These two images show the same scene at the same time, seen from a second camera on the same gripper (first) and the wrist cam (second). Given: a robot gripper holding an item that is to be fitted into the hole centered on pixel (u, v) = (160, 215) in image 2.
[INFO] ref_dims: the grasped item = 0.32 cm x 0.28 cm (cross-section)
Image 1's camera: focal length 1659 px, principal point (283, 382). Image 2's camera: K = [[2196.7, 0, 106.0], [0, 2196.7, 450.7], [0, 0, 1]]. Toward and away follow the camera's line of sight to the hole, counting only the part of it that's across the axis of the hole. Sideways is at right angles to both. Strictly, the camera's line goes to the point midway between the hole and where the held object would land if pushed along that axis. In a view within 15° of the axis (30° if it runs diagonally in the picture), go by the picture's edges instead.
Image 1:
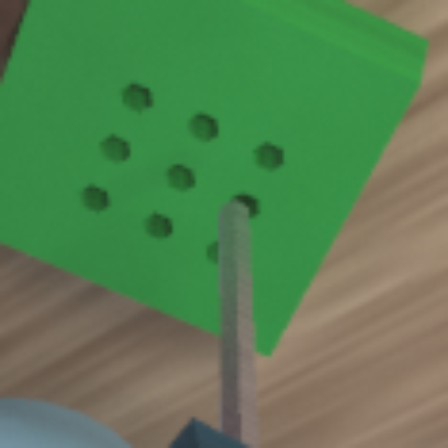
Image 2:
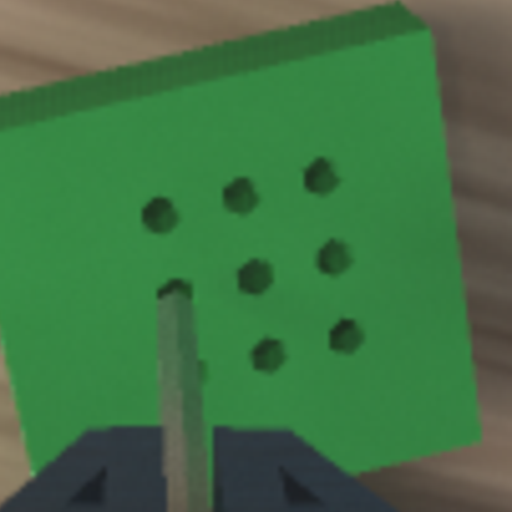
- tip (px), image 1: (233, 213)
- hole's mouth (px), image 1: (268, 156)
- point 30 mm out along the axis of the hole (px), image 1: (215, 332)
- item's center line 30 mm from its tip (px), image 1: (238, 392)
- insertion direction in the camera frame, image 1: [0.15, -0.63, 0.76]
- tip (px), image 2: (174, 310)
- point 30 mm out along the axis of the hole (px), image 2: (240, 358)
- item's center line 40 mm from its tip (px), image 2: (185, 495)
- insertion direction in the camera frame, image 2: [-0.16, -0.43, 0.89]
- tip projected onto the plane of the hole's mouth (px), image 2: (140, 243)
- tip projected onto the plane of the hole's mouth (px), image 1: (259, 133)

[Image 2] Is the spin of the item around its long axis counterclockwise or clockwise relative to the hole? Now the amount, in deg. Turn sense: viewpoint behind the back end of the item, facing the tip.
Can't tell exactly from this view: somewhere between 35° clockwise and 5° clockwise. I'd look again from closer, or from another side.

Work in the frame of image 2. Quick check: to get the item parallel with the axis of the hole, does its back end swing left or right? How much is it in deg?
right, 6°

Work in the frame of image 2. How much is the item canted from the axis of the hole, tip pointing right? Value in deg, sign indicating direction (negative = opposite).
+6

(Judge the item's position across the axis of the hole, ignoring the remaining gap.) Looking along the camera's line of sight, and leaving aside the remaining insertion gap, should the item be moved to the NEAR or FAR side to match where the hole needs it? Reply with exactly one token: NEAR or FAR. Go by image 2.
NEAR

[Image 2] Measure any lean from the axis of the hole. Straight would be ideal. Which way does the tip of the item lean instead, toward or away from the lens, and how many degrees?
Away from the lens, 10°

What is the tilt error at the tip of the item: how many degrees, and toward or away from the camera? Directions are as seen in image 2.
10° away from the camera

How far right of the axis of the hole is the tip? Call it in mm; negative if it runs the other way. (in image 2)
-2.6
